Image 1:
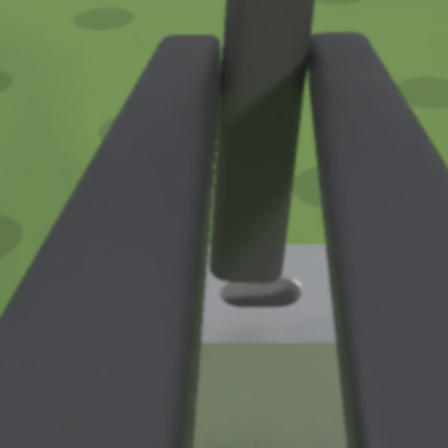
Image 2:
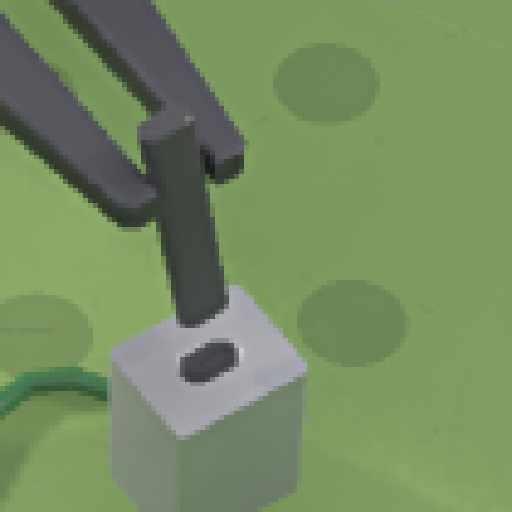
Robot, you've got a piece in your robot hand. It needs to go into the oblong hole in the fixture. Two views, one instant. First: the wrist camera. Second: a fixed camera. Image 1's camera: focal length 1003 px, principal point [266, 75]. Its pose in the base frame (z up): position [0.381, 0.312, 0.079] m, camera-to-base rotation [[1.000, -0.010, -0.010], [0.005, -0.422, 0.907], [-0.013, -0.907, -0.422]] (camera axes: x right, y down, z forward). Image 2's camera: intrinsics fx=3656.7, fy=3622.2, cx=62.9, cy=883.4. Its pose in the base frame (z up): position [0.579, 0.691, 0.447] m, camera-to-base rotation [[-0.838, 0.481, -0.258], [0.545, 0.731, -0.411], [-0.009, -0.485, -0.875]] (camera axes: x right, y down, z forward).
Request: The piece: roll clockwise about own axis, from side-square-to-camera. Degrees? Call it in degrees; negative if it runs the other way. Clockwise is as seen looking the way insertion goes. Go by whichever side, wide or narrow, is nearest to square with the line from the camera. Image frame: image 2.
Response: -26
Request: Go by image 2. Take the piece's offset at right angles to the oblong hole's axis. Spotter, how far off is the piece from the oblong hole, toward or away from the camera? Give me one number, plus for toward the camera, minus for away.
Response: -4.5 mm
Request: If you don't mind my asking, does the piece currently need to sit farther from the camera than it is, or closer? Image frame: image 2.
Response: closer
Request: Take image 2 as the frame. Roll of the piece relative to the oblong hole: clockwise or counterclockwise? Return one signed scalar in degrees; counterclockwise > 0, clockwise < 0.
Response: 1
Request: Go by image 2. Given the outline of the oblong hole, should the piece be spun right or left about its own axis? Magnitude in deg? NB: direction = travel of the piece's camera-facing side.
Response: Left, 1°
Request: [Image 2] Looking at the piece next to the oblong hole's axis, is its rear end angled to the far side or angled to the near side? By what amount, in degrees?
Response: Far side, 4°
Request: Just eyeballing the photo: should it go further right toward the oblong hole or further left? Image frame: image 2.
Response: It should go further right.
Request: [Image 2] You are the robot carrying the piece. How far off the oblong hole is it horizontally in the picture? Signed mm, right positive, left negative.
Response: -1.2 mm
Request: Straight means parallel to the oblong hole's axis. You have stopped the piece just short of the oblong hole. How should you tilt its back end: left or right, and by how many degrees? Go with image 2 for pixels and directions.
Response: Right, 9°
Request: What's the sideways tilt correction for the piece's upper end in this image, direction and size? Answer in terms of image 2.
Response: Right, 9°
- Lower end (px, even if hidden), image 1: [245, 270]
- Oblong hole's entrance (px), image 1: [260, 290]
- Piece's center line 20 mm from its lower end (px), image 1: [257, 139]
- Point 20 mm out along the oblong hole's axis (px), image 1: [258, 152]
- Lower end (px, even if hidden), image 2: [203, 311]
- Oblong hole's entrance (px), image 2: [208, 360]
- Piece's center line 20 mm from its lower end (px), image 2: [184, 220]
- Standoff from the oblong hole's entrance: 6.2 mm
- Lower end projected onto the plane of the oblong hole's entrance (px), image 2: [202, 336]
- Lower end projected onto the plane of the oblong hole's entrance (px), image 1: [246, 312]
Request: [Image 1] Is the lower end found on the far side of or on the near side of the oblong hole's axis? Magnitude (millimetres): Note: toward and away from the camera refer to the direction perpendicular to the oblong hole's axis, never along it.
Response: Near side, 4.3 mm
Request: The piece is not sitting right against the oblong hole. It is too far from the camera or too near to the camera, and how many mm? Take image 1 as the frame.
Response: Too near to the camera, by 4.3 mm.
